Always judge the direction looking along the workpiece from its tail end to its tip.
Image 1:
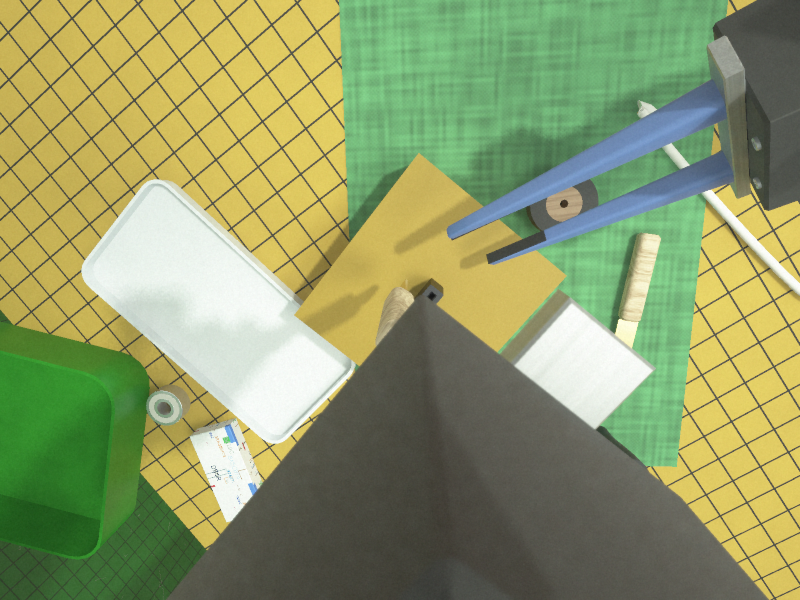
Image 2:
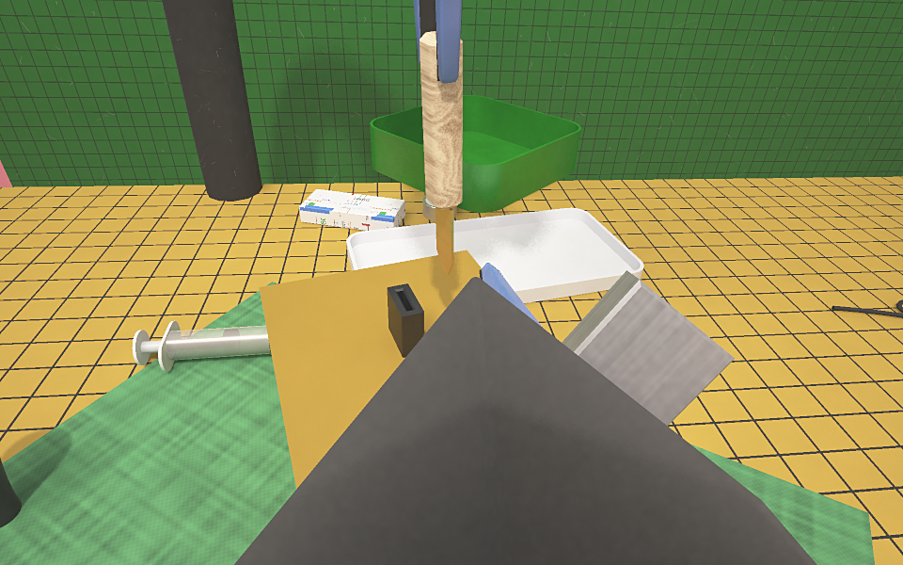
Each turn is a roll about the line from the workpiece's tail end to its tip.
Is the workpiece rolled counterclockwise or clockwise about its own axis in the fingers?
Counterclockwise

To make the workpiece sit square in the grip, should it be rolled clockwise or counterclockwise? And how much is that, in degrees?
Clockwise, 6.3 degrees

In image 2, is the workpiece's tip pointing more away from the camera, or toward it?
Away
